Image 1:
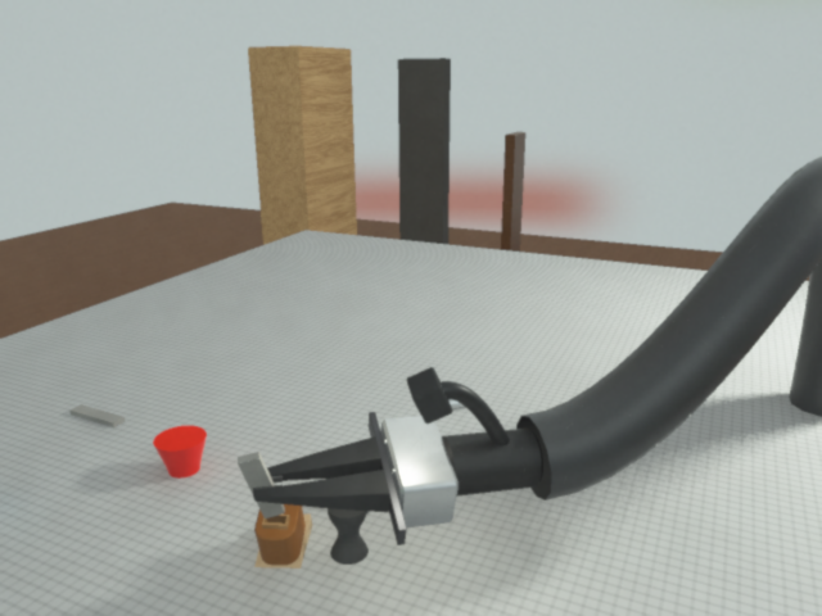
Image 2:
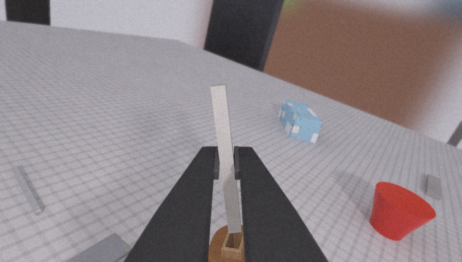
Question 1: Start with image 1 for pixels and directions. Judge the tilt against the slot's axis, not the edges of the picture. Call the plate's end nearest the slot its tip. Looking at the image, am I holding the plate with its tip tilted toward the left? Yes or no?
No
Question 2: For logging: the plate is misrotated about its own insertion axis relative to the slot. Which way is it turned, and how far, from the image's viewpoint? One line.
counterclockwise 14 degrees
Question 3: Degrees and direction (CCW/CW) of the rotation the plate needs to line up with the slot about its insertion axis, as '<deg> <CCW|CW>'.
14 CW
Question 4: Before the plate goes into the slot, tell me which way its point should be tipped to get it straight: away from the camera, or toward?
Toward
